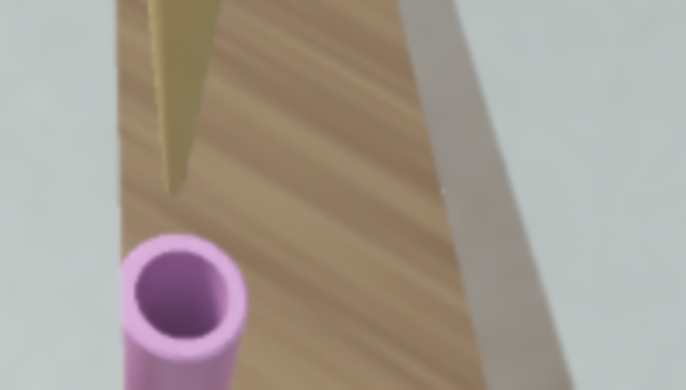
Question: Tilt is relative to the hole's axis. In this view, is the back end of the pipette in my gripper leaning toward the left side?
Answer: Yes
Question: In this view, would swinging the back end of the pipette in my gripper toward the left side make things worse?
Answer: Yes
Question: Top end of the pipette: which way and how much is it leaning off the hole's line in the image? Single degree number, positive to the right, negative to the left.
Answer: -3°
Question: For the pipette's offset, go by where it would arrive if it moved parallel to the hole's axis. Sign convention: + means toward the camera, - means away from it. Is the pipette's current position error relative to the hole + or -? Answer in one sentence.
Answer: The error is -.
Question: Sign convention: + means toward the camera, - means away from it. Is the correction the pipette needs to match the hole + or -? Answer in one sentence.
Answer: The correction is +.
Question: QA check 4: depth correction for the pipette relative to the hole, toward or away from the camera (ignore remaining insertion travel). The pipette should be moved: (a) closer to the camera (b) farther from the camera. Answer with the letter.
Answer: a
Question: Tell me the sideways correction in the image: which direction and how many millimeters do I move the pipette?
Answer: Right, 2 mm
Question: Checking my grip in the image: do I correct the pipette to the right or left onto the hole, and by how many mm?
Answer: Right, 2 mm
